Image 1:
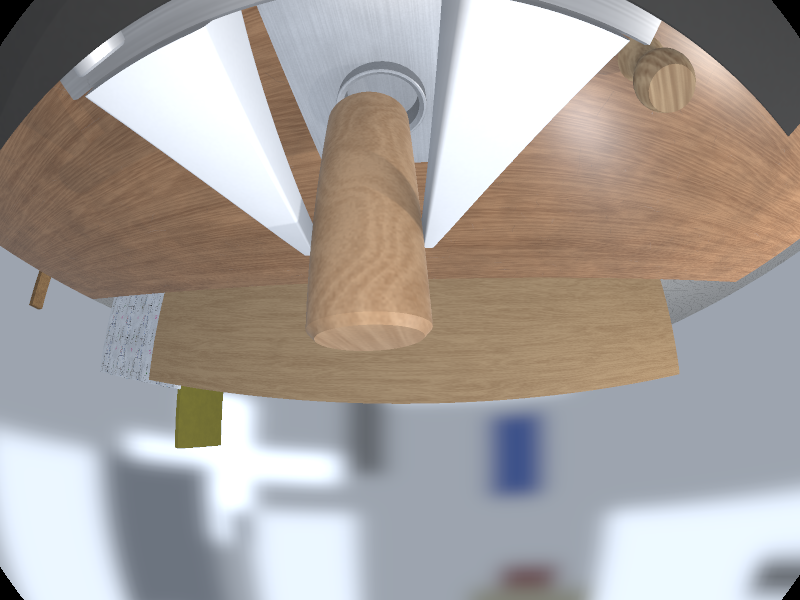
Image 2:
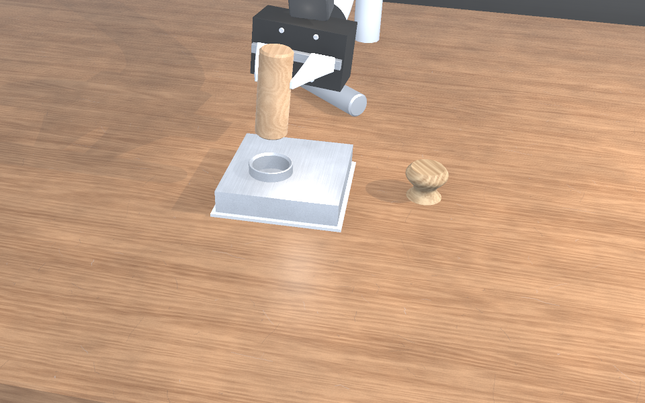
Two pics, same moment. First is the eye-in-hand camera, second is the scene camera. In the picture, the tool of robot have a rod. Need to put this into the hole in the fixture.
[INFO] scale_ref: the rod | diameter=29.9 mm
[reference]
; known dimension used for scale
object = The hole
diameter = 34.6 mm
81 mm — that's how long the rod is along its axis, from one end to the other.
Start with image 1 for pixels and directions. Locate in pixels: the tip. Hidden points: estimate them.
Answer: [368, 122]

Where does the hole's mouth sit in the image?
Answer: [380, 108]

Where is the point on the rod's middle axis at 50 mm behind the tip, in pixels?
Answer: [367, 227]

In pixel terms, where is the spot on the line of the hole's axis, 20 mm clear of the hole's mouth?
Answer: [378, 133]

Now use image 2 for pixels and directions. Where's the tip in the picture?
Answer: [271, 133]

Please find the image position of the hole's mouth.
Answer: [270, 162]

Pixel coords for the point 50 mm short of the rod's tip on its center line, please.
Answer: [274, 83]

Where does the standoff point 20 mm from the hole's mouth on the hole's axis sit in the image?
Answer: [270, 143]

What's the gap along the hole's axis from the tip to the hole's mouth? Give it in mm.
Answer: 25 mm

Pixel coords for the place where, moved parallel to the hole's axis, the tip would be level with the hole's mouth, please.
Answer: [270, 157]

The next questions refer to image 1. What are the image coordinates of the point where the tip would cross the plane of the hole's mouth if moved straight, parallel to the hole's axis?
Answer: [372, 91]

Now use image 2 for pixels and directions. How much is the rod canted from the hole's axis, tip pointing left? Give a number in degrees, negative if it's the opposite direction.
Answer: 3

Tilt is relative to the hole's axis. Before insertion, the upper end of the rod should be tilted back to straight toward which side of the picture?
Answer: Left

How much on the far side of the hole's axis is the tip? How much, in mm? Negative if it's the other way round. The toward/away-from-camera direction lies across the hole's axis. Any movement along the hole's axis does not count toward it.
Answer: 10

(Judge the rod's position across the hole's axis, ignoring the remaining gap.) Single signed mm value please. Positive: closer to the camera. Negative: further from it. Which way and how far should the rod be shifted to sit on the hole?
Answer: 10

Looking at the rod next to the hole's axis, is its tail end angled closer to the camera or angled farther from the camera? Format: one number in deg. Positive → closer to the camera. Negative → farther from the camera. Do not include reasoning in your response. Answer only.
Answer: 1

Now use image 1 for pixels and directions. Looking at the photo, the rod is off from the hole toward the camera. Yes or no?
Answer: Yes
